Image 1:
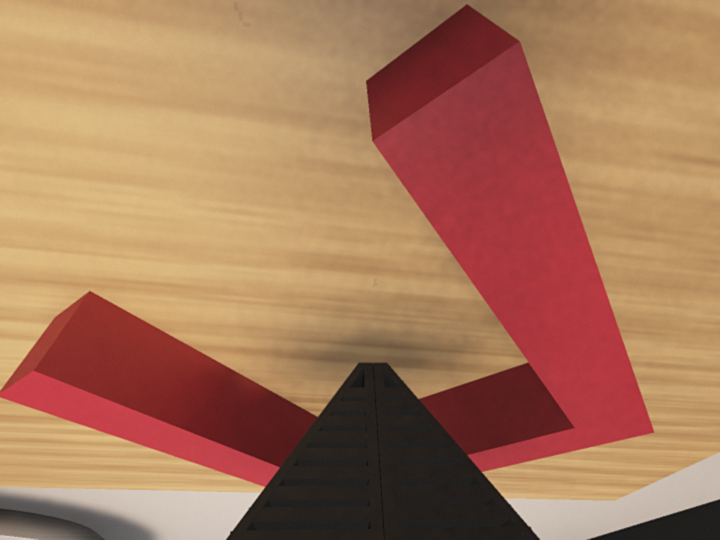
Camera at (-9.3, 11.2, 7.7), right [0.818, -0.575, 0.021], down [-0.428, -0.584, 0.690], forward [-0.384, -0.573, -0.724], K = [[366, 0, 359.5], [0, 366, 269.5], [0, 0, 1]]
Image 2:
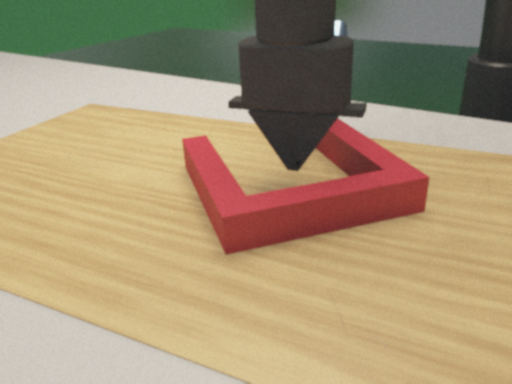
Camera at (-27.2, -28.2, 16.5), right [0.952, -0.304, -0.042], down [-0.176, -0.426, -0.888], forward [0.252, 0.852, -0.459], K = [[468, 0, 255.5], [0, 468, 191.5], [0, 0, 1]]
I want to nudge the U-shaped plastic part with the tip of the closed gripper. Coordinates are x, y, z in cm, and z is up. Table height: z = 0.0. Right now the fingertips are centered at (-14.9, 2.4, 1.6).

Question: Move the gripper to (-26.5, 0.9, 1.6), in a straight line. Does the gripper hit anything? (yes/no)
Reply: yes

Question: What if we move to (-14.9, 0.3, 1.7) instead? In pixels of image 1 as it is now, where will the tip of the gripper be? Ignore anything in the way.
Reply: (405, 403)
